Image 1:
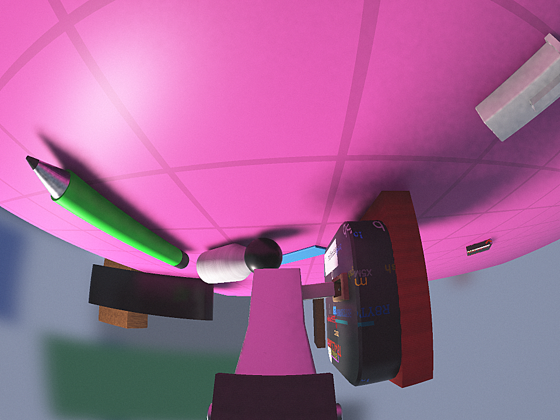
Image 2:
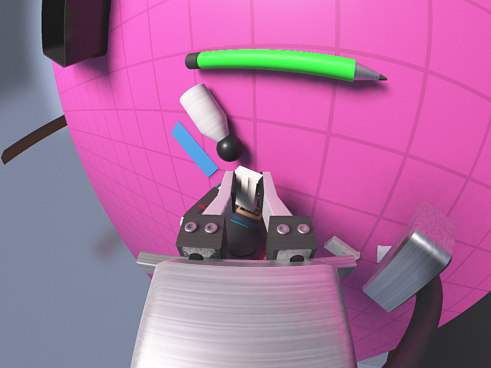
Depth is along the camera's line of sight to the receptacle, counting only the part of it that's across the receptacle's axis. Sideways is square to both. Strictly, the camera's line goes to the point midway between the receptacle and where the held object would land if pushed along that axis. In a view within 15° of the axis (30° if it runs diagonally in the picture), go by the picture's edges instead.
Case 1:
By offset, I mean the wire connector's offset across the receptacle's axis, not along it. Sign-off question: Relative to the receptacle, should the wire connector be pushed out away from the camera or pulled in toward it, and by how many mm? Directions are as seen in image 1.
In toward the camera, 4 mm

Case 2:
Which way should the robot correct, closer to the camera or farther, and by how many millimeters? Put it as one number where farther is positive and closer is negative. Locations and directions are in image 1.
-4 mm

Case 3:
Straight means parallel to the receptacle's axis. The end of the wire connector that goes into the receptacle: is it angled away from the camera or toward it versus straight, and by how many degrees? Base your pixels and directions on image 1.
Away from the camera, 6°

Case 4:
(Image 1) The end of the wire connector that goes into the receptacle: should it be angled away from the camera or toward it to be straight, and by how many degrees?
Toward the camera, 6°

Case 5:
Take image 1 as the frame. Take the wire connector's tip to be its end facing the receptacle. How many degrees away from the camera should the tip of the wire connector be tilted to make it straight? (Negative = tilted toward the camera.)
-6°

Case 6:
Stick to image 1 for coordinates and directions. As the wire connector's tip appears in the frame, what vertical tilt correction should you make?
Tip tilted down

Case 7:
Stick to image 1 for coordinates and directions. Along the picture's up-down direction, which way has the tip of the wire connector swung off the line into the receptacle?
Upward
